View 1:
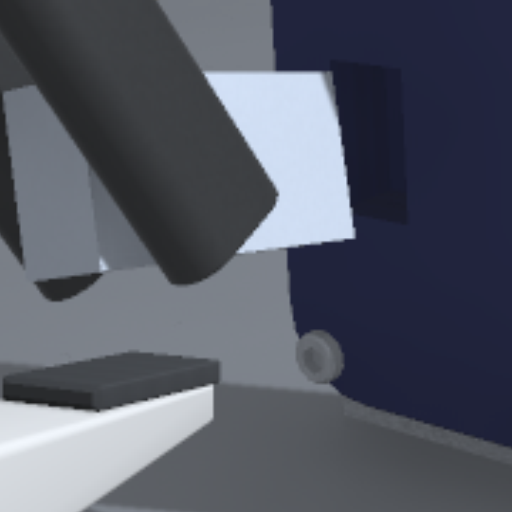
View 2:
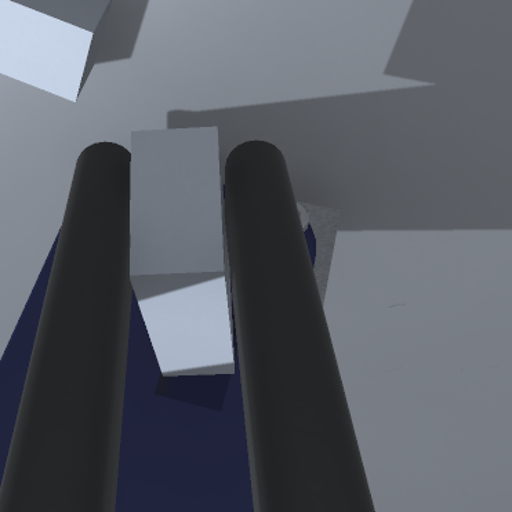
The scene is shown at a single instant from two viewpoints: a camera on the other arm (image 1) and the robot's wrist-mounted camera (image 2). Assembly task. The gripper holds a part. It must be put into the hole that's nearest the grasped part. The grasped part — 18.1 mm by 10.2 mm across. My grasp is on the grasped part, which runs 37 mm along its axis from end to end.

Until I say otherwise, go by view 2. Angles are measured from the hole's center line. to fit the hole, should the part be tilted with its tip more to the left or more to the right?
left
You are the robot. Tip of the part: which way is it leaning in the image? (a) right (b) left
a
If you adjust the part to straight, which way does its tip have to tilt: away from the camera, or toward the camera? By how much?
Toward the camera, 11 degrees
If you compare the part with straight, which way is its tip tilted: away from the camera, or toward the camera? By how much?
Away from the camera, 11 degrees
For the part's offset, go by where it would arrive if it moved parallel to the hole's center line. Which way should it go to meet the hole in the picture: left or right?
Right
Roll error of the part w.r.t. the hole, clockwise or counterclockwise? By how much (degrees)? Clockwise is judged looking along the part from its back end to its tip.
counterclockwise, 16°
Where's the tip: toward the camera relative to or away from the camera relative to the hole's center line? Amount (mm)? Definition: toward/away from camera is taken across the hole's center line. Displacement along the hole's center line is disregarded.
toward, 0.5 mm
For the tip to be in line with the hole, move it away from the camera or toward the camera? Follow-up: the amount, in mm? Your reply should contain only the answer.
away, 0.5 mm
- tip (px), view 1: (307, 161)
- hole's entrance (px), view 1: (368, 142)
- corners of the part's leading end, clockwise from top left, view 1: (261, 87), (331, 71), (354, 238), (283, 248)
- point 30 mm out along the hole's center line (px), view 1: (183, 211)
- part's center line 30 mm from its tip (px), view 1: (108, 175)
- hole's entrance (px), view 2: (202, 349)
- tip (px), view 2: (197, 313)
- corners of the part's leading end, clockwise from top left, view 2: (162, 257), (228, 254), (234, 373), (163, 376)
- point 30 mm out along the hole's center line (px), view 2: (205, 236)
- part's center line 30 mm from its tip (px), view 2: (180, 225)
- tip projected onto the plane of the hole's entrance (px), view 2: (196, 352)
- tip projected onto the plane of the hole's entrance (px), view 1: (373, 136)
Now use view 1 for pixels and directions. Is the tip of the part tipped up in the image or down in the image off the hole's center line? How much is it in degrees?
down, 10°
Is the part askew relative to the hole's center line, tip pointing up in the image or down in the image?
down
